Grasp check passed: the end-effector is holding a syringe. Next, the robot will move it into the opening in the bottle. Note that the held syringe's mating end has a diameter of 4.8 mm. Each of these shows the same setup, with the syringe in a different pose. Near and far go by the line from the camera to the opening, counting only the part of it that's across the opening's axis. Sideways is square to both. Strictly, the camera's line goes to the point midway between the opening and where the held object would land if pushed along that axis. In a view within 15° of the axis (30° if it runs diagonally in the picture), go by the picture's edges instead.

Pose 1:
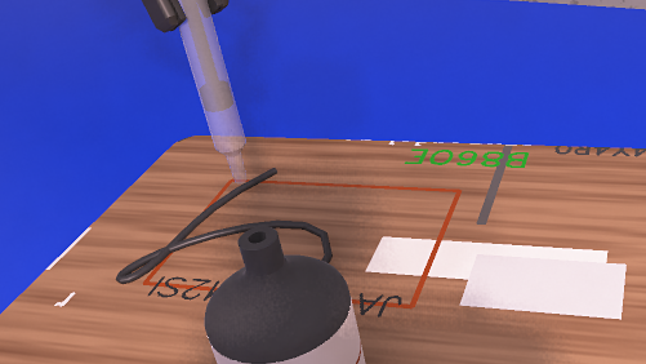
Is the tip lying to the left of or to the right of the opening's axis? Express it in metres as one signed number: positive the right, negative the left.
0.0000

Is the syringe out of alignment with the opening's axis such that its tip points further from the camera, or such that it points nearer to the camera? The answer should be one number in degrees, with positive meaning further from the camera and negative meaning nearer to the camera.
0

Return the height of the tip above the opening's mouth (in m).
0.0223

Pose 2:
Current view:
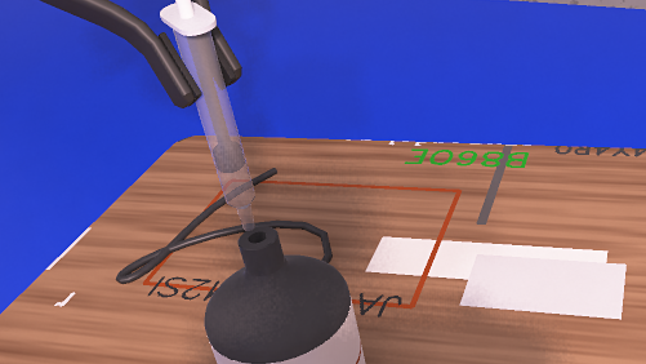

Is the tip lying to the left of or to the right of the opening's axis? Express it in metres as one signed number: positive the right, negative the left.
-0.0016

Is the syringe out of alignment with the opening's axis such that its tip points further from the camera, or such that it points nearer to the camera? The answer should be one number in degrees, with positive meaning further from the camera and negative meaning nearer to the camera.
8

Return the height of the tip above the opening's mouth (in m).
0.0023

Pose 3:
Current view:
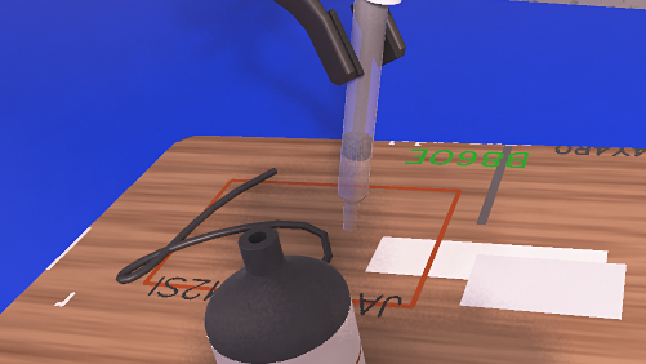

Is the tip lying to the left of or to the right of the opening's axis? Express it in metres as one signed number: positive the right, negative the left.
0.0294

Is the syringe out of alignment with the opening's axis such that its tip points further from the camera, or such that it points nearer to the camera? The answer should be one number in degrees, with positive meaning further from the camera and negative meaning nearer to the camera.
-1

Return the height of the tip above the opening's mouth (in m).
0.0027

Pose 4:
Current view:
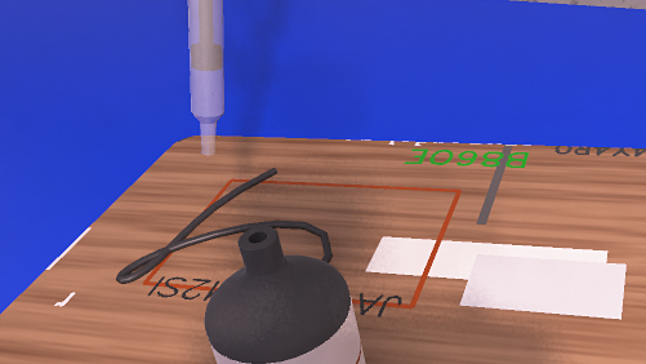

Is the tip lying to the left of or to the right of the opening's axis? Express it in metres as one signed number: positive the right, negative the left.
-0.0070

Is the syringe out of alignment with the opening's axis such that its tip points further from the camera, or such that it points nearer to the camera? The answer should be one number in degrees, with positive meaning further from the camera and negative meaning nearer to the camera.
-5

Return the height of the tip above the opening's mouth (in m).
0.0359

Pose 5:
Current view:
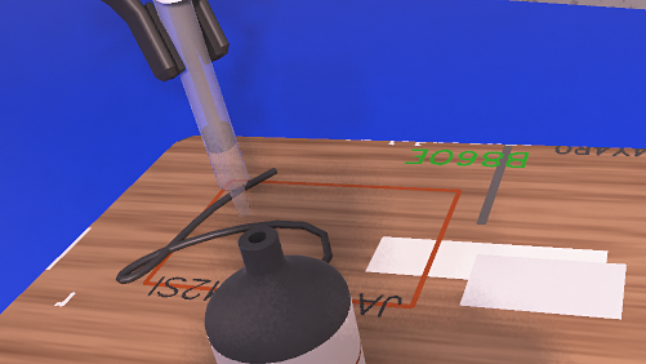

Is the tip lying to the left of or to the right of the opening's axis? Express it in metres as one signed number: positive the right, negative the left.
-0.0018

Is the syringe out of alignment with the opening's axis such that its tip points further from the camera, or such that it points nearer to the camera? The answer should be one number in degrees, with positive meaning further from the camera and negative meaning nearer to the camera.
4

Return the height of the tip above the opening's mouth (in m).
0.0104

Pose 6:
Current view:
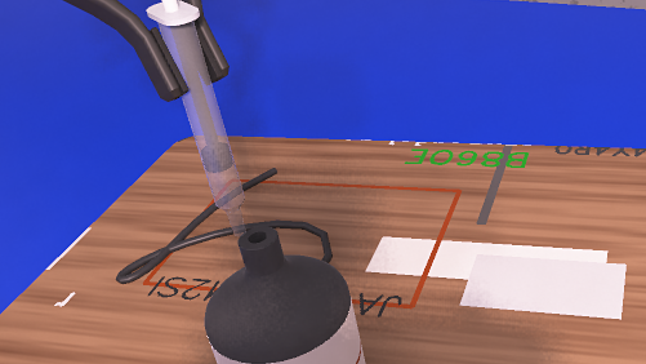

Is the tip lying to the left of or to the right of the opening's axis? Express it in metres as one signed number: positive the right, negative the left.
-0.0050

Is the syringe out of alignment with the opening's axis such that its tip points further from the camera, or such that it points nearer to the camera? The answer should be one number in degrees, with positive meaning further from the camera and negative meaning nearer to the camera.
0

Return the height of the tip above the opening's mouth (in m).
0.0006
